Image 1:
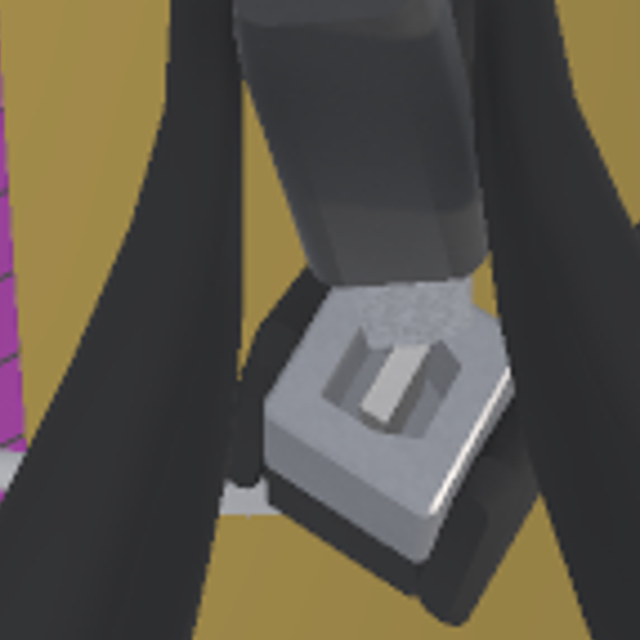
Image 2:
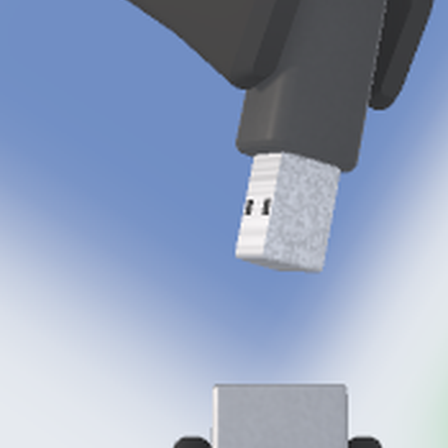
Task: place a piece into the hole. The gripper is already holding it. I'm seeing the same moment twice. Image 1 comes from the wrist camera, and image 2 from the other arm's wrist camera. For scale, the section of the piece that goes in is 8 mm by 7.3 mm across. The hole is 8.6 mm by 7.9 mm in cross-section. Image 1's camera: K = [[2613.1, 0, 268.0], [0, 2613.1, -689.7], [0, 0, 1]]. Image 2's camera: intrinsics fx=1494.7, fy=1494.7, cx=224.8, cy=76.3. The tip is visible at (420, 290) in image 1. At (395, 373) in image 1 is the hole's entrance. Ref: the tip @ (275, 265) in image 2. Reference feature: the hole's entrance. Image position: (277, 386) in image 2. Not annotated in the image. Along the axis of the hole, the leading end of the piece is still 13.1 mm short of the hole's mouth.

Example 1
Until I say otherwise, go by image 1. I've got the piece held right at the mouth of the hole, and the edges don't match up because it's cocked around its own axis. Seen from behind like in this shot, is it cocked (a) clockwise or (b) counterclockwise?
b
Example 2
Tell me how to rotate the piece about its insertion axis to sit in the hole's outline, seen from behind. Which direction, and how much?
Clockwise, 32 degrees
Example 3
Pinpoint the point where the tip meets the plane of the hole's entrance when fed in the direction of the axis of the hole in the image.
(412, 349)
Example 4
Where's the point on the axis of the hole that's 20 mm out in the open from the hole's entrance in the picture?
(405, 281)
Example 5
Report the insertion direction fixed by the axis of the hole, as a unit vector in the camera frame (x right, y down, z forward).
[0.00, 0.63, 0.78]
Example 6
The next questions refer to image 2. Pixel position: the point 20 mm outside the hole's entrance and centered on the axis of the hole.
(276, 206)
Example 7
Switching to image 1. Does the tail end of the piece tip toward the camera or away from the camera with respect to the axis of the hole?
away
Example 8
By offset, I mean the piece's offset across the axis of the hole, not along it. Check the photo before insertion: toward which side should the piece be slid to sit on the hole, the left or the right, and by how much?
The left, 1 mm
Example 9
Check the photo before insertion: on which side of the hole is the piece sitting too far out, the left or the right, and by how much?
The right, 1 mm
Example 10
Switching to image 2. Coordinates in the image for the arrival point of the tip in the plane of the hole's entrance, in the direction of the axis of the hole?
(276, 385)
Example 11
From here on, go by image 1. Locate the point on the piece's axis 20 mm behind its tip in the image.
(381, 154)
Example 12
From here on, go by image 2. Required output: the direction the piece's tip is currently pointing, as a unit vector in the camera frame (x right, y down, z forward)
[-0.19, 0.95, -0.23]
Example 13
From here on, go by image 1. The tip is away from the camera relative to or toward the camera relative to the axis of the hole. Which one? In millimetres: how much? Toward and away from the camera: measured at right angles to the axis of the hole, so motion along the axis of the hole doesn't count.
2 mm away
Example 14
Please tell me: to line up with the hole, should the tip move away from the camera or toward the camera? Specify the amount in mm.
2 mm toward
